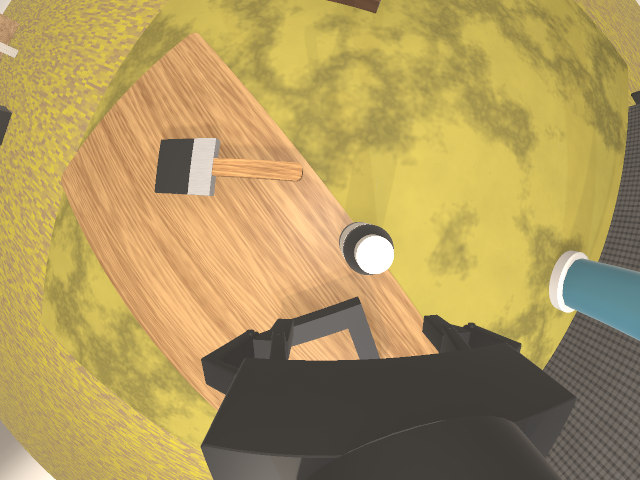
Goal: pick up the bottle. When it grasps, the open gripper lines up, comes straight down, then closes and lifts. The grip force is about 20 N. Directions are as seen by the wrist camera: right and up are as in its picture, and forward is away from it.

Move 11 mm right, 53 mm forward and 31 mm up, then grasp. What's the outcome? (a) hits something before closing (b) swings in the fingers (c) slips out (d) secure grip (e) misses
c
